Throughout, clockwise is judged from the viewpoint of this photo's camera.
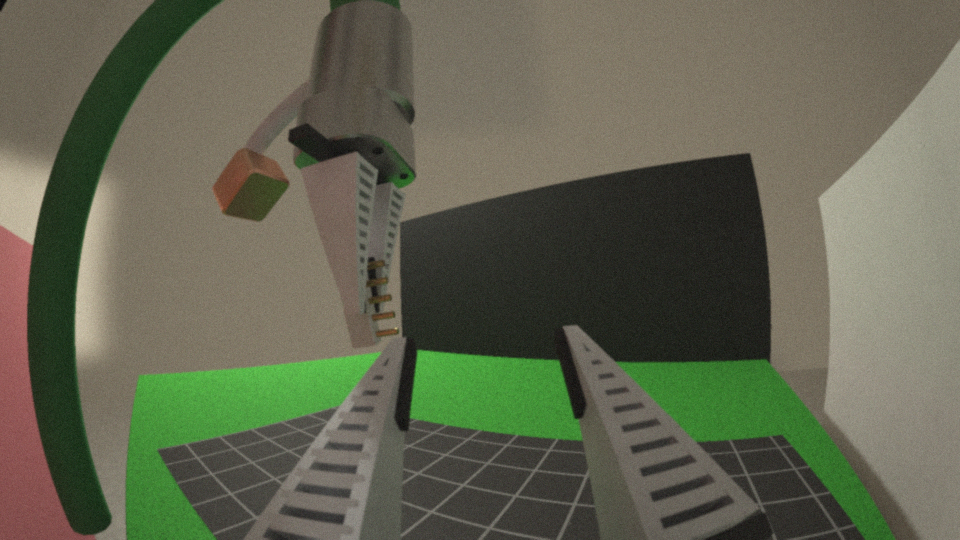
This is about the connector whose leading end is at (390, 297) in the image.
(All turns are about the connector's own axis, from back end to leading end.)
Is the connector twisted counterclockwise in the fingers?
Yes

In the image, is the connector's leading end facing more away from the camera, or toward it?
Toward
